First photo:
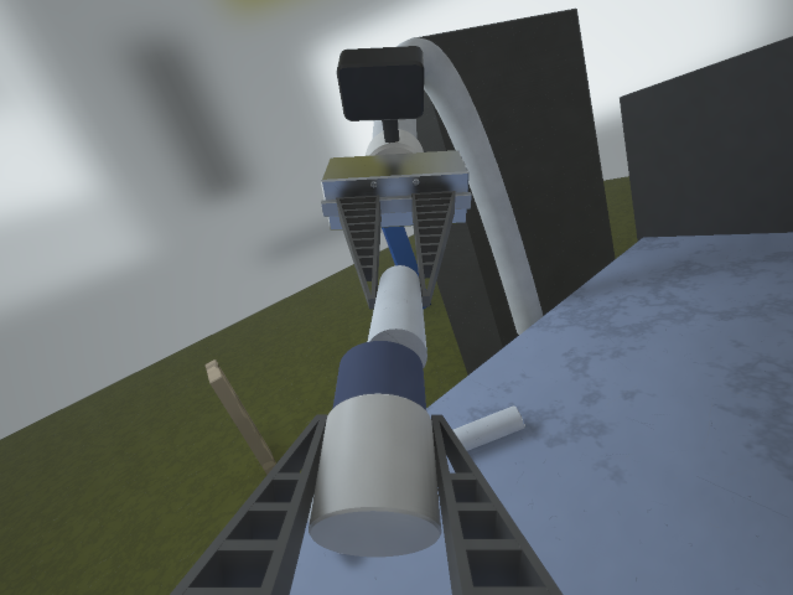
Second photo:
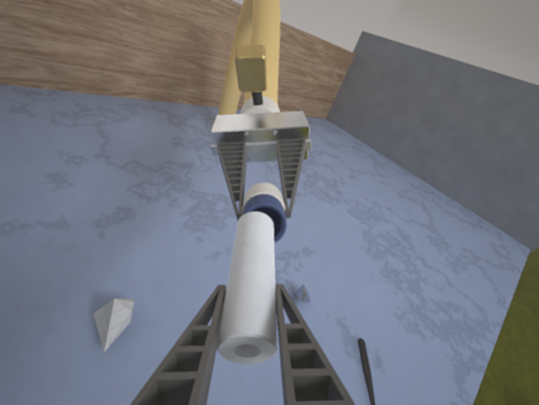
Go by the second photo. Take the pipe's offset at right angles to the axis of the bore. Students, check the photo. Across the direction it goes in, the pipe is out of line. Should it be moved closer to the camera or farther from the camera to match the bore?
Farther
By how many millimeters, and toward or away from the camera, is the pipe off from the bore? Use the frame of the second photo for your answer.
1.4 mm toward the camera.
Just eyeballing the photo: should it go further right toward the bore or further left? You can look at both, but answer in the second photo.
It should go further right.
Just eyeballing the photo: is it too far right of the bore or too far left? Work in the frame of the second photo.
It's too far left.
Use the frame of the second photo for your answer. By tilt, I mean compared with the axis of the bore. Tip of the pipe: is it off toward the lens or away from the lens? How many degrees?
Toward the lens, 16°
